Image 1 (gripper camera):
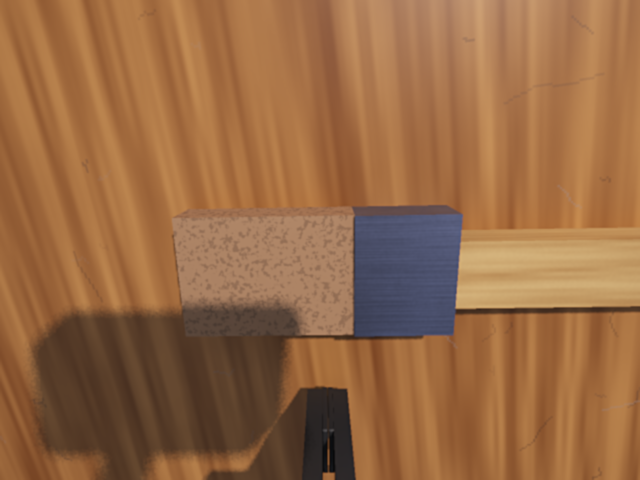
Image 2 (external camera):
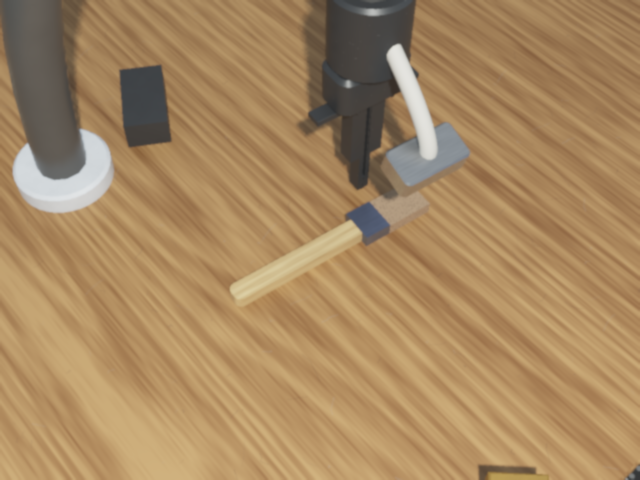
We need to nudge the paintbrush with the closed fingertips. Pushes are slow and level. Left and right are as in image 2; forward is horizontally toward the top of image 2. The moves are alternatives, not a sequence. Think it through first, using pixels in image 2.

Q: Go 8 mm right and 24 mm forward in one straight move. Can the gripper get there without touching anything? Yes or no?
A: Path of the gripper's tip: [358, 183] to [365, 164]
Height above the table: 6 mm to 6 mm
Nothing is in the way.
Answer: Yes

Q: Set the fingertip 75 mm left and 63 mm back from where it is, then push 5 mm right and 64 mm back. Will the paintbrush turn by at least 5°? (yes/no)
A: Center of mass: [342, 237]
Path: [276, 237] to [280, 298]
Looking along the push, its line passes 59 mm right of the center of mass.
Pushing on the right turns it counterclockwise.
Answer: yes
